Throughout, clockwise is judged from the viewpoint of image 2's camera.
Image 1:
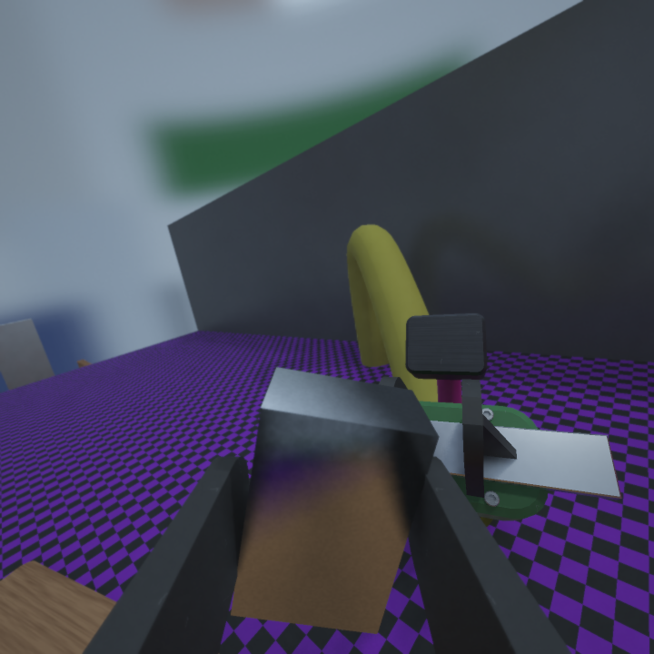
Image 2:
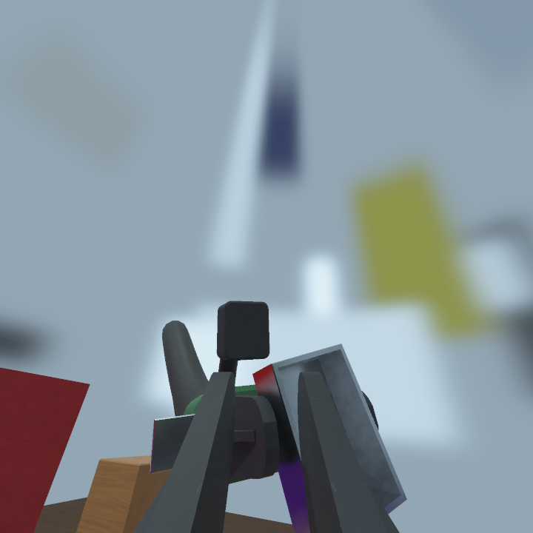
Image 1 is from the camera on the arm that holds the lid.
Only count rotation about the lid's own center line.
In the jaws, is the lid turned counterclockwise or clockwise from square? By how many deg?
10.5° counterclockwise
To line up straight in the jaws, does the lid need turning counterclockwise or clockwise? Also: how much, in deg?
10.5° clockwise
